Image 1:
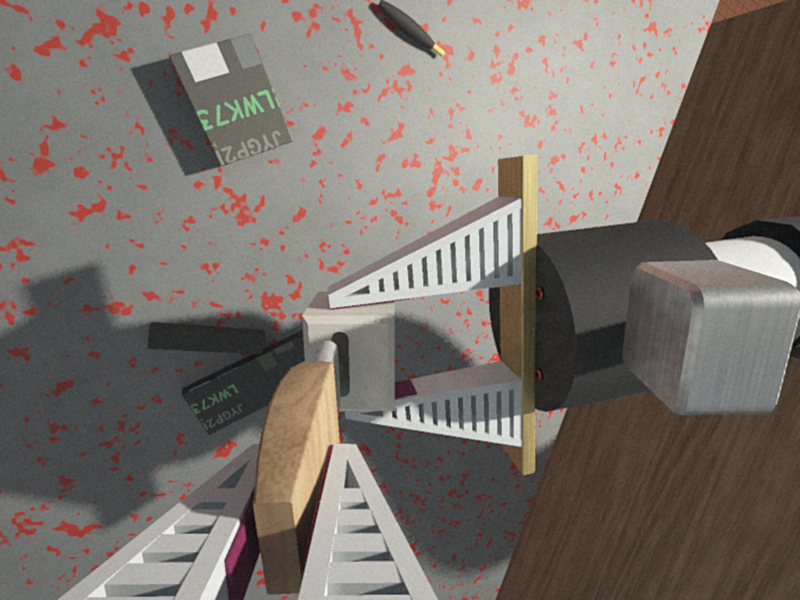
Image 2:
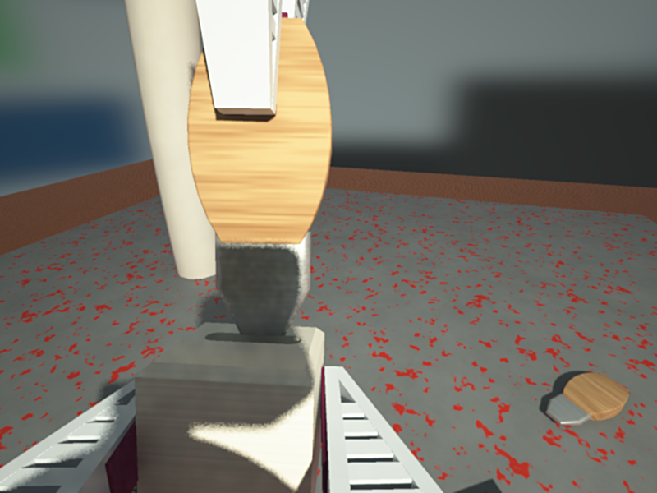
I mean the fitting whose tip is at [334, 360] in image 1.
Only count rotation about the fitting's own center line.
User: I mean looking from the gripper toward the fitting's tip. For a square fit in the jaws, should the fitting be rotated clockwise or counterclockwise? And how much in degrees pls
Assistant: clockwise, 3°

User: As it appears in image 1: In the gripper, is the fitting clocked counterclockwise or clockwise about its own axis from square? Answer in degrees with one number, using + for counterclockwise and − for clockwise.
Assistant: 3

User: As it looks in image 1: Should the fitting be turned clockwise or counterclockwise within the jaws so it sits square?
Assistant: clockwise
